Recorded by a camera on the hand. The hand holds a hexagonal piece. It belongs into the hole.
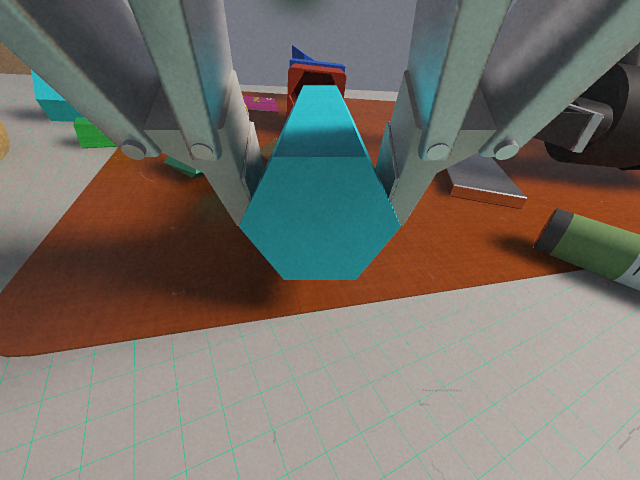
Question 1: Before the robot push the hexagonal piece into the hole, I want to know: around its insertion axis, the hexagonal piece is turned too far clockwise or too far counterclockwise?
Too far counterclockwise

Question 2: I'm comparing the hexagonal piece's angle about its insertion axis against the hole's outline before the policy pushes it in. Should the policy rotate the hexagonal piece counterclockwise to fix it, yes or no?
No.

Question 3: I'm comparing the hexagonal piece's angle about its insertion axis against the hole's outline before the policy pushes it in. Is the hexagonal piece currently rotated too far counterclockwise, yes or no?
Yes.

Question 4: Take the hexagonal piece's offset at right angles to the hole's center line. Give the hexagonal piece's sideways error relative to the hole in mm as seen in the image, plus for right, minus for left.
+2.7 mm
